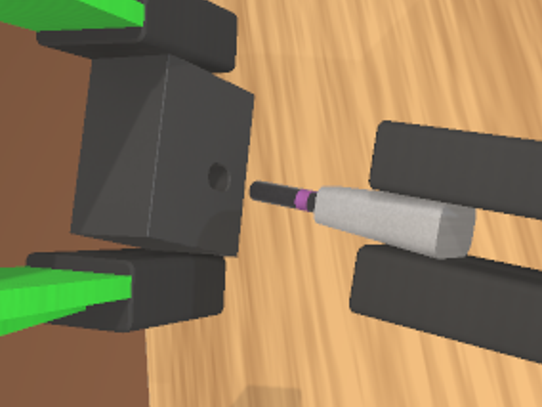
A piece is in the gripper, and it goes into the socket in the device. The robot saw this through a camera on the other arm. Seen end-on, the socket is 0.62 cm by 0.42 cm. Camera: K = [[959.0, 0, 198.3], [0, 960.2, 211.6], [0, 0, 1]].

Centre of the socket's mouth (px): [219, 177]
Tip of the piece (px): [257, 190]
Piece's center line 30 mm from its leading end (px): [413, 221]
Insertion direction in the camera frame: [-0.82, -0.02, 0.58]
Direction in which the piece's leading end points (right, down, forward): [-0.78, -0.18, 0.60]
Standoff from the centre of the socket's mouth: 1.7 mm
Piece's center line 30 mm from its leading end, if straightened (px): [420, 192]
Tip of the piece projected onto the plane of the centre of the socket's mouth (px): [249, 190]

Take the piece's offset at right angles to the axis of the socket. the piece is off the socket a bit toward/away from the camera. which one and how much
away, 9.3 mm

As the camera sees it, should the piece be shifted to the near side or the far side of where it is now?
the near side

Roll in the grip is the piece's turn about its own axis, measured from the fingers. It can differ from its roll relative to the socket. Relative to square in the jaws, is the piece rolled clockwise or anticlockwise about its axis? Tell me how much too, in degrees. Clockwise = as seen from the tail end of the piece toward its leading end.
0 deg

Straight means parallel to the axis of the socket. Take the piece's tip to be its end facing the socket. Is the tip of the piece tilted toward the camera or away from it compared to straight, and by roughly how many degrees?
Away from the camera, 3°

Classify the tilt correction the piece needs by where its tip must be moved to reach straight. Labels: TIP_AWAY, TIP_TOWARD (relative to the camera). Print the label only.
TIP_TOWARD

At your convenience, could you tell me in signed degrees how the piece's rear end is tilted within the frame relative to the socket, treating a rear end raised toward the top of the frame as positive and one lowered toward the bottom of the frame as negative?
-9°

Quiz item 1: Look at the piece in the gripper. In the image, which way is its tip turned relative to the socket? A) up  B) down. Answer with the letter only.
A
